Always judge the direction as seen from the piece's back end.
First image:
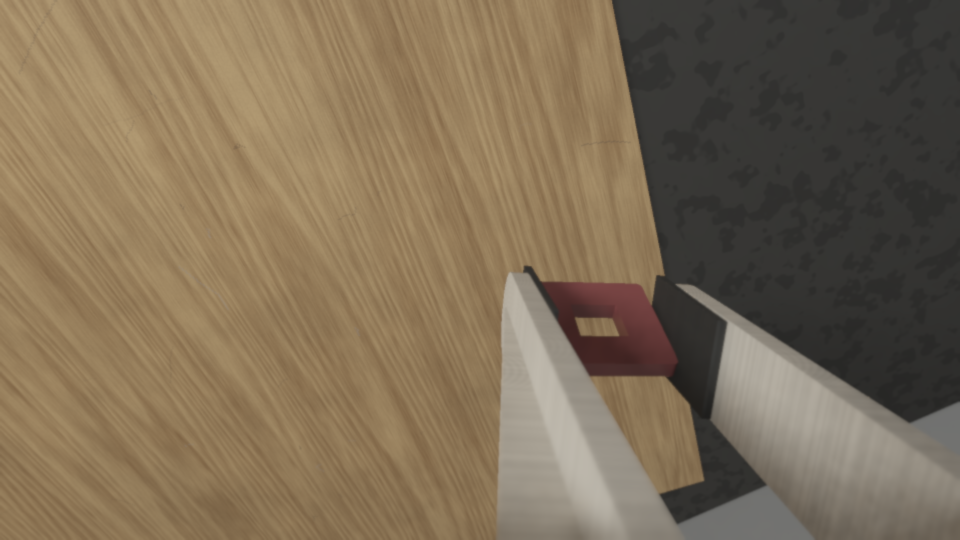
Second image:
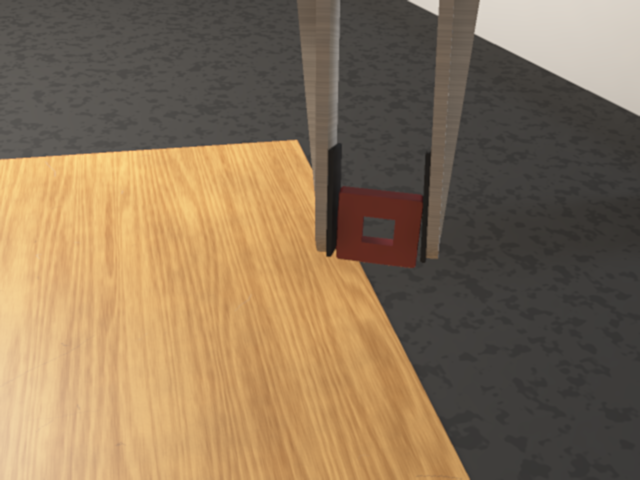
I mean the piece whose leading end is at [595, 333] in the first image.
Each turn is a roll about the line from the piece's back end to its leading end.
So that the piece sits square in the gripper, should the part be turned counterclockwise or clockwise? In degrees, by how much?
4° clockwise

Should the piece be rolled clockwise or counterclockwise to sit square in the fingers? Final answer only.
Clockwise

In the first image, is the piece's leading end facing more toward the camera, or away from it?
Away
